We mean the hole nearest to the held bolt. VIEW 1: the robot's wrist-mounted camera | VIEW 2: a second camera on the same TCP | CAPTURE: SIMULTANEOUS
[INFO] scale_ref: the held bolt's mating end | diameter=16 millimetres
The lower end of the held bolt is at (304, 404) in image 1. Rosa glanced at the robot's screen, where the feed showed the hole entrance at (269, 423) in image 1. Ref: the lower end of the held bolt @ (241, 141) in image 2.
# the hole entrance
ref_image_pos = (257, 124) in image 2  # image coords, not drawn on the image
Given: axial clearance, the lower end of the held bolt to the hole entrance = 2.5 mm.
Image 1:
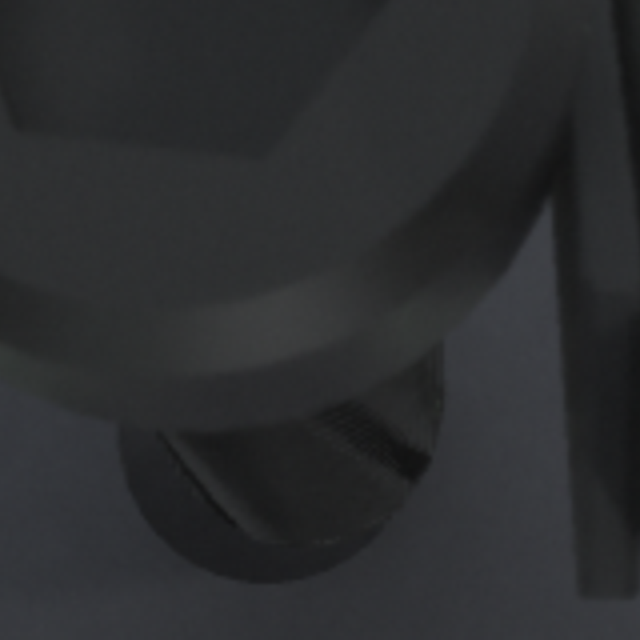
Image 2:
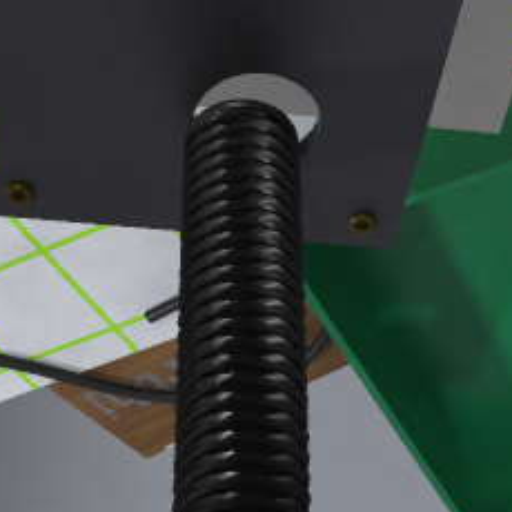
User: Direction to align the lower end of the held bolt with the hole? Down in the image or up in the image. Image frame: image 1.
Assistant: Down

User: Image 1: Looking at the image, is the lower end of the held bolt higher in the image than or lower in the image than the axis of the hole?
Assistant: Higher
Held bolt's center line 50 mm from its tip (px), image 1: (257, 237)
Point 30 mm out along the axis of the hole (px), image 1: (239, 340)
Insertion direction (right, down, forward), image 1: [0.00, 0.39, 0.92]
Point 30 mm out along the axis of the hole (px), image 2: (258, 289)
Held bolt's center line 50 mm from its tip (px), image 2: (241, 437)
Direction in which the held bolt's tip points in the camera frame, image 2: [0.00, -0.83, 0.55]
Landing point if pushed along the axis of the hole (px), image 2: (241, 128)
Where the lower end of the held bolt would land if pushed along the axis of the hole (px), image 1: (306, 410)
